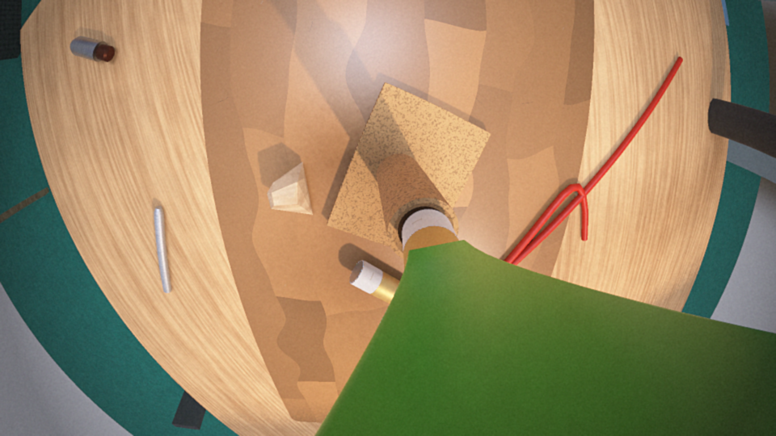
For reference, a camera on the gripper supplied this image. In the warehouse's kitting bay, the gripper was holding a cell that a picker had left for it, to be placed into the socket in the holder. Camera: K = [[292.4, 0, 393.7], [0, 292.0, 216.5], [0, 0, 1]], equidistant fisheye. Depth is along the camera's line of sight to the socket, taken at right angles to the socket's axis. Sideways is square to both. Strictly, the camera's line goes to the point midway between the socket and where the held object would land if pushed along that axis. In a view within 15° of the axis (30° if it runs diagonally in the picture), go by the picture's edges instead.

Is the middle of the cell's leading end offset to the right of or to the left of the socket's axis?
Right
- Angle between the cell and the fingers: 0°
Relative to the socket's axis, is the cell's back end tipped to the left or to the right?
Left
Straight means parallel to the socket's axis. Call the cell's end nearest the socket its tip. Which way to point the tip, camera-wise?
Toward the camera.
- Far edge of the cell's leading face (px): (436, 253)
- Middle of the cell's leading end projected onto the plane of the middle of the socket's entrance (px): (426, 231)
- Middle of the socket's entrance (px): (423, 231)
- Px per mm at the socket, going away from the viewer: 2.4
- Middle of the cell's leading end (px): (427, 232)
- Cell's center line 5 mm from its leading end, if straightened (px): (430, 239)
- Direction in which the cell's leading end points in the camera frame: [0.00, -0.35, 0.94]
